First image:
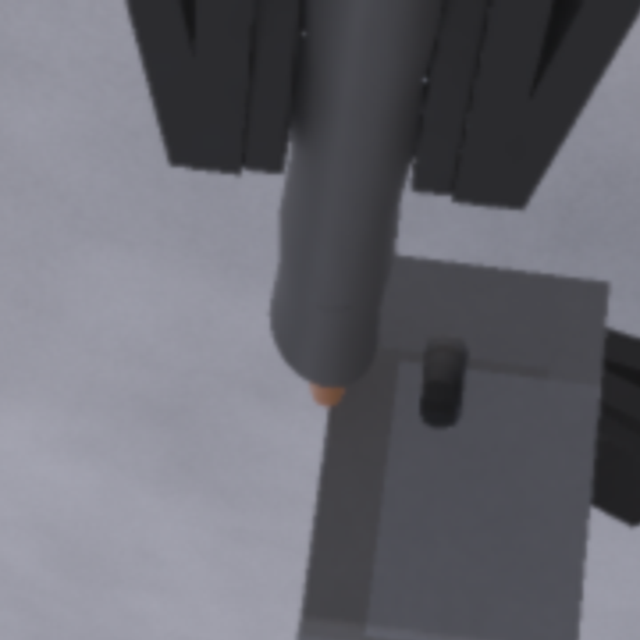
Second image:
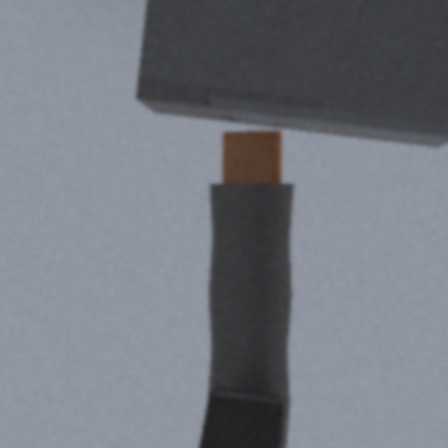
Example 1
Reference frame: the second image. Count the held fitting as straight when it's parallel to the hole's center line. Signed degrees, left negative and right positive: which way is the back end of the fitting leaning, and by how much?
+7°
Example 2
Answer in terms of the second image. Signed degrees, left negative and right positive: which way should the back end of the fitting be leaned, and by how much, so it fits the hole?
-7°
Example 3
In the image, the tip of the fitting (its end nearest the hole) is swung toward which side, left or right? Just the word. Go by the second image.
left
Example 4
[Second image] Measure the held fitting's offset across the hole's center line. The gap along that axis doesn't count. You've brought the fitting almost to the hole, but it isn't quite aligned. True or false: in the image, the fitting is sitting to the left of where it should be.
False
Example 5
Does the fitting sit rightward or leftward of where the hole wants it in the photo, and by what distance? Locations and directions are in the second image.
Rightward, 1 mm
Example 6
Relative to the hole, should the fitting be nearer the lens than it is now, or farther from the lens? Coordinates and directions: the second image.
Nearer
